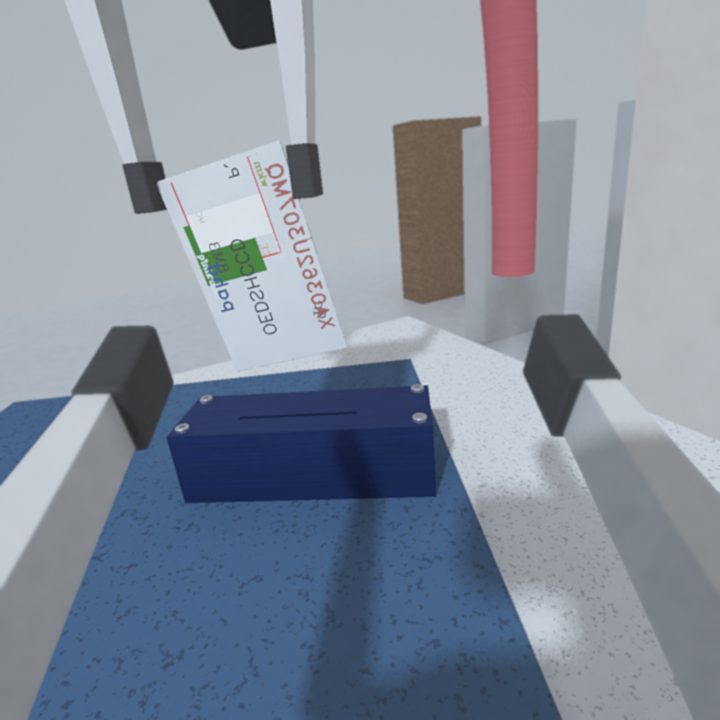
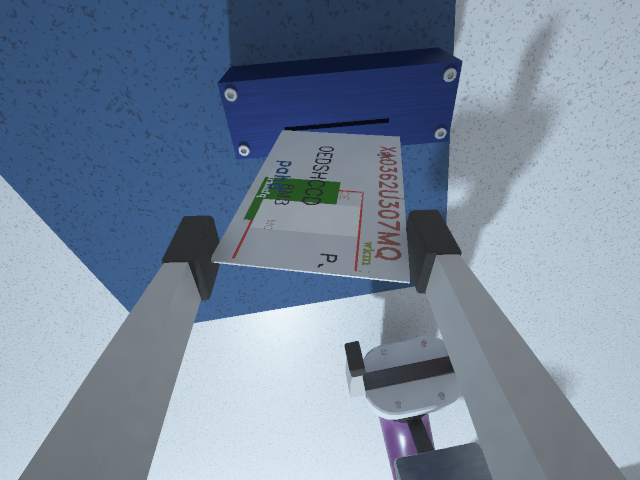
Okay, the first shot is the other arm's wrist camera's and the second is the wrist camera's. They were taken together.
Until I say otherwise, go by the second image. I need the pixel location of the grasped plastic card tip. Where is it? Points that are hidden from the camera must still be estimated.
(339, 134)
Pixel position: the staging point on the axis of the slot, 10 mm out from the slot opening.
(338, 132)
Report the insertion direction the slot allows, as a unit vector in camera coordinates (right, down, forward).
[-0.04, -0.63, 0.77]
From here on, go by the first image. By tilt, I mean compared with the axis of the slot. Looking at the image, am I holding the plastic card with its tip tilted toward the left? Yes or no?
No
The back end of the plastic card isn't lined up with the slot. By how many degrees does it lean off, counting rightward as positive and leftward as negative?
-10.9°
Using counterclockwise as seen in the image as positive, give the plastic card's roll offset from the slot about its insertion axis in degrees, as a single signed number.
-3.9
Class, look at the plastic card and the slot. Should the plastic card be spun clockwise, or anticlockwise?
anticlockwise
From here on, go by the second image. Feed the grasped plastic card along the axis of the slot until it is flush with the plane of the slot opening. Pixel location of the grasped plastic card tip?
(335, 115)
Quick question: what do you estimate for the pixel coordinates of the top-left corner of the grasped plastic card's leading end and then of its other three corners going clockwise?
(285, 130), (396, 136), (396, 138), (285, 132)
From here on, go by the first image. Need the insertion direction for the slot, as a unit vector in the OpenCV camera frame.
[0.09, 0.92, 0.37]
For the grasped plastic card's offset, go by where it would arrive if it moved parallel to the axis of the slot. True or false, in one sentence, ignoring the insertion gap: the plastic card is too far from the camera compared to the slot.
True, it is too far from the camera.
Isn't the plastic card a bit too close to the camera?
No
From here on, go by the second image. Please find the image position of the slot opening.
(336, 124)
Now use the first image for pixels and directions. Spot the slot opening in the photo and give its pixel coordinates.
(297, 415)
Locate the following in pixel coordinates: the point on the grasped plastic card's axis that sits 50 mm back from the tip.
(250, 252)
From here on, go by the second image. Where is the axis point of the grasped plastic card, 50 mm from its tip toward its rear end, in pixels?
(324, 195)
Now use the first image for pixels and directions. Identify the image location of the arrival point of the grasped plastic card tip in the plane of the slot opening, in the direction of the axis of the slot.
(298, 410)
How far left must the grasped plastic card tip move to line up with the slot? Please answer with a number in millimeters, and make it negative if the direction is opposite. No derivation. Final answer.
1.1
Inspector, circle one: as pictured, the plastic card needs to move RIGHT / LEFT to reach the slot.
Left
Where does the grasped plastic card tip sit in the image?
(290, 359)
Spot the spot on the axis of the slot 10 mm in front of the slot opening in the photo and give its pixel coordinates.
(294, 395)
